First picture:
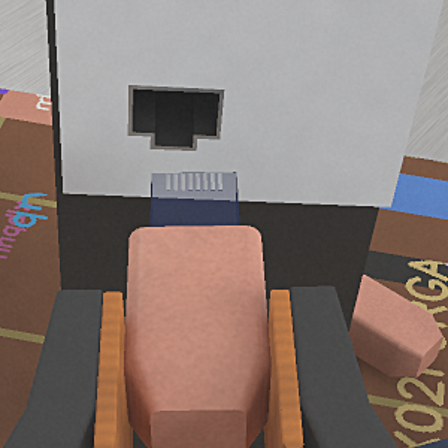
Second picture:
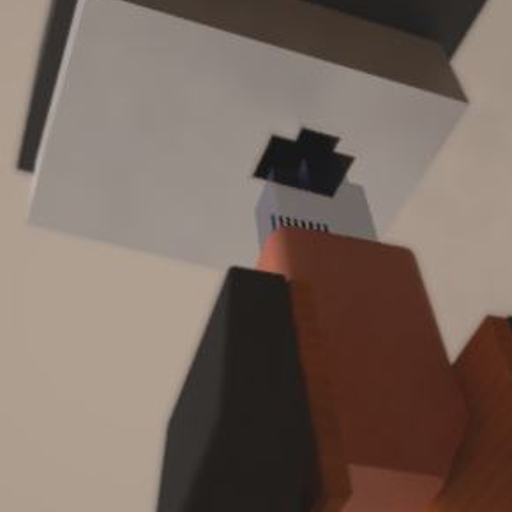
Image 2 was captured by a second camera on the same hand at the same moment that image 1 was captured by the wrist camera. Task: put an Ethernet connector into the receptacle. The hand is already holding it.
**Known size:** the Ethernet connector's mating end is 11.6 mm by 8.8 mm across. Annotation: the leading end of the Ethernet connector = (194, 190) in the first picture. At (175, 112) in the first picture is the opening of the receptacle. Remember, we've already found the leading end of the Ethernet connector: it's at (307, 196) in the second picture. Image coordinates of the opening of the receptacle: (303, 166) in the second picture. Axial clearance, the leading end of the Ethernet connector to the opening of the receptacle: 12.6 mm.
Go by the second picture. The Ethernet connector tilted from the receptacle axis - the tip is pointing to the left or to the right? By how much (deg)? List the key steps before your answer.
Tip at (307, 196)
30 mm back along its center line: (346, 383)
If it were straight, that would be at (346, 383)
The difference has a component of 0.0 px to the right
At about 10.41 px/mm, that's 0.0 / 10.41 = 0.0 mm
Its back end leans asin(0.0 / 30) = 0° that way
Final answer: 0°
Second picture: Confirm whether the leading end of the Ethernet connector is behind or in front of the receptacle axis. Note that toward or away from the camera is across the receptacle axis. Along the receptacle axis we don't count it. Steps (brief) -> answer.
The second picture: tip at (307, 196), receptacle at (303, 166)
The first picture: tip at (194, 190), receptacle at (175, 112)
Let g be the gap along the axis, d the offset away from the second picture's camera, and s the offset to the right in the second picture
s ≈ -0.2 mm
In the second picture it looks 3.7 mm out along the axis: 0.6 g + 0.8 d = 3.7
In the first picture it looks 10.4 mm out along the axis: 0.57 g - 0.7 d + 0.43 s = 10.4
Solving: g = 12.5 mm, d = -4.8 mm
Final answer: in front
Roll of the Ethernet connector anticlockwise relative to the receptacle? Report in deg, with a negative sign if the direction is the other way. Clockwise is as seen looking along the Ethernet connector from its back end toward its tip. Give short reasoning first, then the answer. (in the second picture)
Across its tip, its midline runs from (262, 188) to (351, 205)
Matched to the receptacle, that would run from (264, 185) to (350, 208)
So it's rolled about 4° anticlockwise
Final answer: 4
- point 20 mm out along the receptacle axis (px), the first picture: (175, 202)
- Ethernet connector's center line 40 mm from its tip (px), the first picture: (198, 414)
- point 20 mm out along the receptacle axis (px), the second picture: (323, 264)
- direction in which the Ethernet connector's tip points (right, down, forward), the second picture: [0.01, -0.70, 0.71]
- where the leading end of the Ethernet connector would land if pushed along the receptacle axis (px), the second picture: (295, 139)
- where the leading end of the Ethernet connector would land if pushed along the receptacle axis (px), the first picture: (193, 136)
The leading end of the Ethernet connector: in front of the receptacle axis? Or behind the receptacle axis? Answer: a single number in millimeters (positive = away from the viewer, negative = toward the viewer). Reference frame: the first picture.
4.0
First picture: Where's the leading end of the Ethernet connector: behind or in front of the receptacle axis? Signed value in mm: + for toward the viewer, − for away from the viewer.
-4.0
